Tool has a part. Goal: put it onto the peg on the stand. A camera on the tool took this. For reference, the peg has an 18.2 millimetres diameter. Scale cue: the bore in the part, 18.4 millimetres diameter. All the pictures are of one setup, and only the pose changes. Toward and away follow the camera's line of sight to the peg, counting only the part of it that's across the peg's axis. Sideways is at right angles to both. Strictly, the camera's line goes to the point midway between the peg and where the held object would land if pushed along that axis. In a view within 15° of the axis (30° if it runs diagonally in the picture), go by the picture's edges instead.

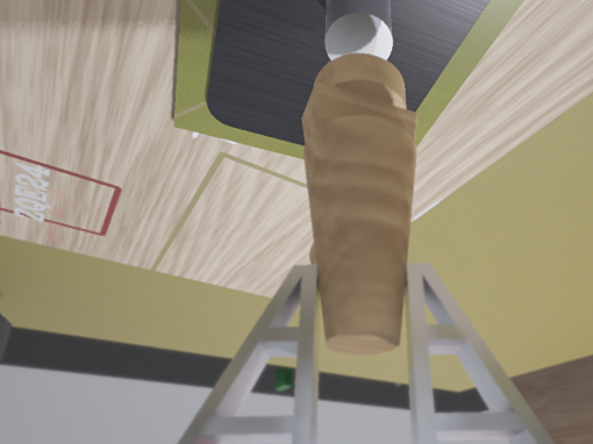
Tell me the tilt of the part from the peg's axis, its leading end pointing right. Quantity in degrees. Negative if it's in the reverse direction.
0

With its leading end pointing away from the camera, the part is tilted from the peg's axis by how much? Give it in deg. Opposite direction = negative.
0

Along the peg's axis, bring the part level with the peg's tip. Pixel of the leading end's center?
(358, 44)

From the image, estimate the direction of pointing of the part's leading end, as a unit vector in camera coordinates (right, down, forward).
[-0.02, -0.90, 0.44]

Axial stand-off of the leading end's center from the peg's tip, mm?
17.5 mm

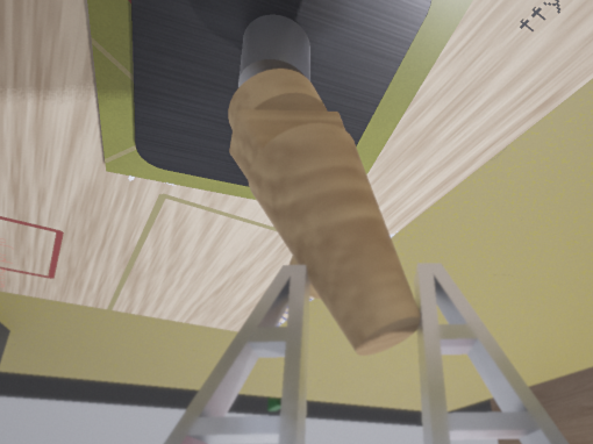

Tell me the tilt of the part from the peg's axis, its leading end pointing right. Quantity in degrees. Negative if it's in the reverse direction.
-21

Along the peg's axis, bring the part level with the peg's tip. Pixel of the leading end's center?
(274, 90)

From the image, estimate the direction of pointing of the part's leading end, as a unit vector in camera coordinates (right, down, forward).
[-0.42, -0.81, 0.42]

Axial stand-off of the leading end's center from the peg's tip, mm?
6.9 mm

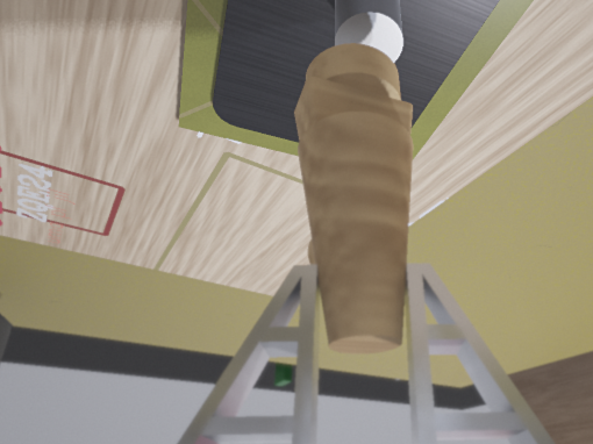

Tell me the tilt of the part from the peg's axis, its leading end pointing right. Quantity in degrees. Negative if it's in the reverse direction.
-2

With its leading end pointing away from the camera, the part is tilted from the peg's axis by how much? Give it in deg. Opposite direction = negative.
-3

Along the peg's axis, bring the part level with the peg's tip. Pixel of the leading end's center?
(351, 37)

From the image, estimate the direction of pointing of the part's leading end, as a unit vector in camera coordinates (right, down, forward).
[-0.05, -0.92, 0.38]

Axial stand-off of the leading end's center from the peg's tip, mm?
16.0 mm

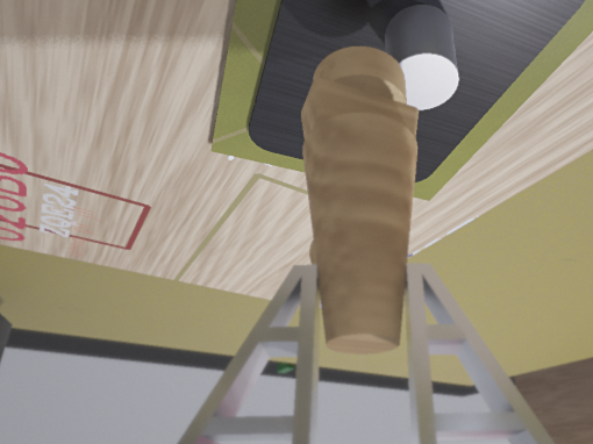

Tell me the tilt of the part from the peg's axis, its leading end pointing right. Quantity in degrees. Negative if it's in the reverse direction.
0

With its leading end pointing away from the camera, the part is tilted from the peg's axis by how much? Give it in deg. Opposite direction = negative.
0

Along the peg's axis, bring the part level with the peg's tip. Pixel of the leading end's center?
(359, 77)

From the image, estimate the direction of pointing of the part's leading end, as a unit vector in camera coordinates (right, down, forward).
[-0.02, -0.92, 0.40]

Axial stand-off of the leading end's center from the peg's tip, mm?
2.4 mm

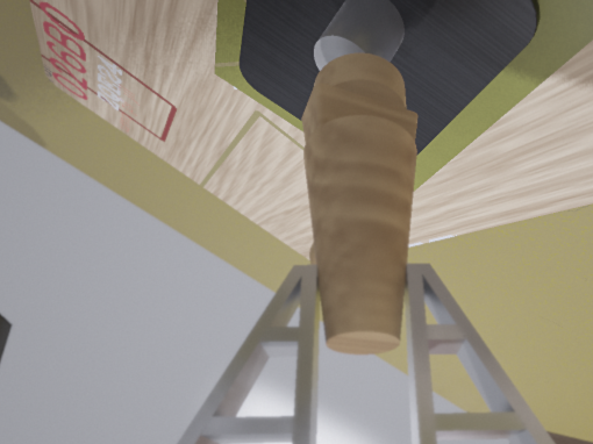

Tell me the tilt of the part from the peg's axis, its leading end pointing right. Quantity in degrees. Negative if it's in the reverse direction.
-22

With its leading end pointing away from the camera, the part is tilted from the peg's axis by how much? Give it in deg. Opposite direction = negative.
17

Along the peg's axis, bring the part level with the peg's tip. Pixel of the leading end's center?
(368, 77)

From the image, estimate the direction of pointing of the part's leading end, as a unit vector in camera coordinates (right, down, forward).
[-0.02, -0.90, 0.44]

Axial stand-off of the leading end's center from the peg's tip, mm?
5.2 mm

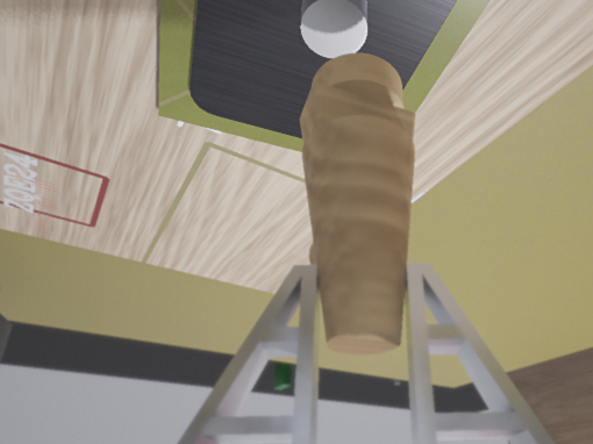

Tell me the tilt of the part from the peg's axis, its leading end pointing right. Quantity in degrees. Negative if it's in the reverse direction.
-1

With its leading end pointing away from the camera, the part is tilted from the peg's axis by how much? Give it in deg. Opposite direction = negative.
0

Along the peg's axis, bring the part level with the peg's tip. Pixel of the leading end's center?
(356, 31)

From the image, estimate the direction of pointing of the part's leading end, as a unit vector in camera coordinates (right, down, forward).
[-0.03, -0.90, 0.44]

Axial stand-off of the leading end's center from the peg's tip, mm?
23.0 mm
